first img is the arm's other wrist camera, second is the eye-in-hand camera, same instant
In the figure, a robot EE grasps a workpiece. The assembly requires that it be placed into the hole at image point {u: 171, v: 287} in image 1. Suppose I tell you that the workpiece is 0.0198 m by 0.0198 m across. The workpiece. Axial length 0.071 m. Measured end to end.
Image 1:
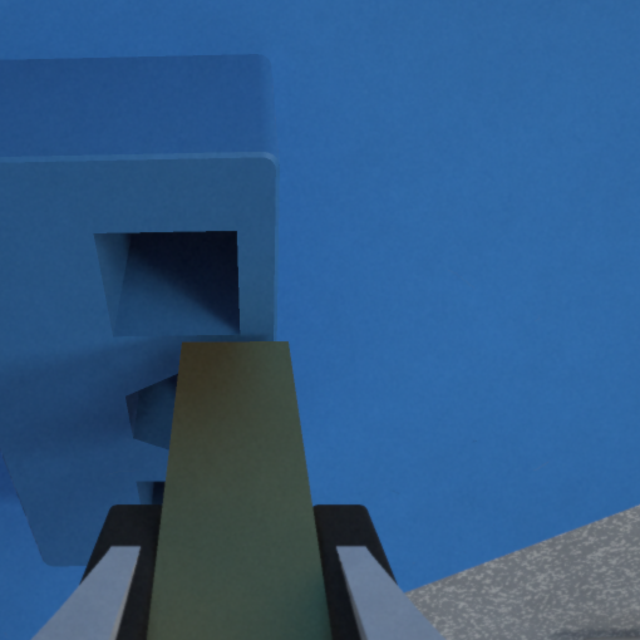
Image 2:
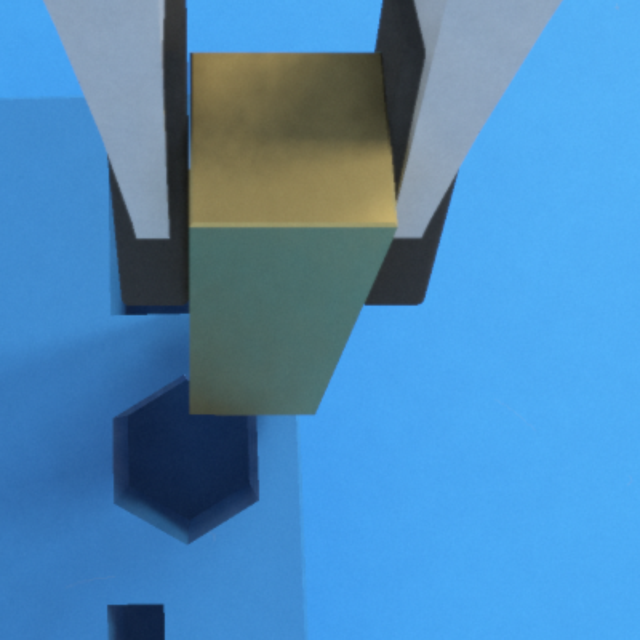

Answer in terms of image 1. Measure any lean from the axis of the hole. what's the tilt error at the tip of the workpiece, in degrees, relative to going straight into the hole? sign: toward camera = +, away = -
-15°

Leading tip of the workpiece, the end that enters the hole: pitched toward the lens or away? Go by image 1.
Away

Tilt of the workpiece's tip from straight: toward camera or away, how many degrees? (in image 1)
Away, 15°

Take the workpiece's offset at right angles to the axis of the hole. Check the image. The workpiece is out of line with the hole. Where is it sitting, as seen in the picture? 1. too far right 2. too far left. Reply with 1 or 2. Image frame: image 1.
1

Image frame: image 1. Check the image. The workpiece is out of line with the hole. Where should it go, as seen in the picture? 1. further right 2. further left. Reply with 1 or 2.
2

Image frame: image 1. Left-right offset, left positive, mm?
-13 mm

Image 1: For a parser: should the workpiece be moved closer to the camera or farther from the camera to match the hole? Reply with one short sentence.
It should be moved closer to the camera.

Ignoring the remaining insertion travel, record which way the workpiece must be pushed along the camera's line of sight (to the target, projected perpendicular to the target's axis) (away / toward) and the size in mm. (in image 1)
Toward, 19 mm
